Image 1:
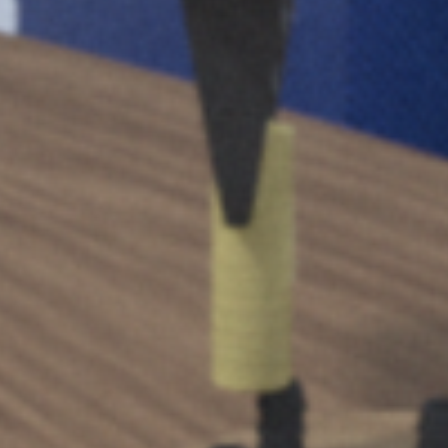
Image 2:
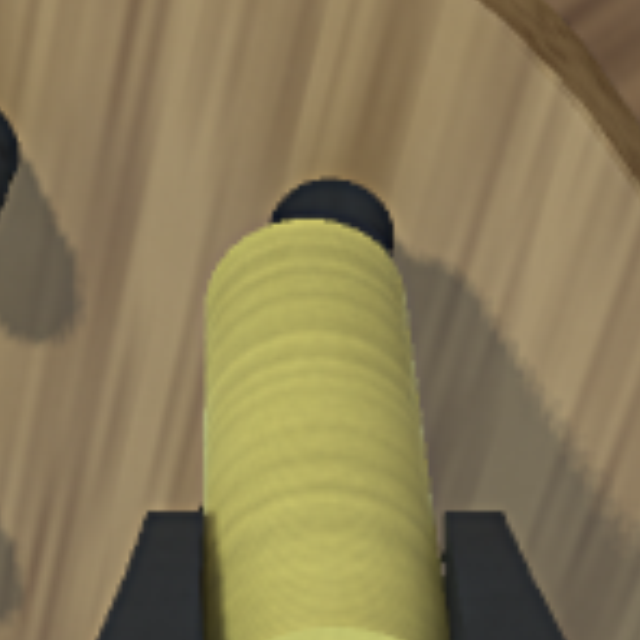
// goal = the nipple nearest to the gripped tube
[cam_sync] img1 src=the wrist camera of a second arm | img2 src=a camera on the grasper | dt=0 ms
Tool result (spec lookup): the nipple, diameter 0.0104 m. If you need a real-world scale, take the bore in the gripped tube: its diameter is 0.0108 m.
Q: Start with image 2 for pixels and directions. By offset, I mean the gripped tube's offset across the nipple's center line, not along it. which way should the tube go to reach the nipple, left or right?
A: right
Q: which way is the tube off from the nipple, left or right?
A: left
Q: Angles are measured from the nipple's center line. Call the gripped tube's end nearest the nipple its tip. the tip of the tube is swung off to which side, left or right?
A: left
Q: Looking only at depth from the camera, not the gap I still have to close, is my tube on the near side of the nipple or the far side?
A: It's on the near side.
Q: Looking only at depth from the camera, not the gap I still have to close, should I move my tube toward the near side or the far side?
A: Toward the far side.
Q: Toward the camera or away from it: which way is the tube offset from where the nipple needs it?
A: Toward
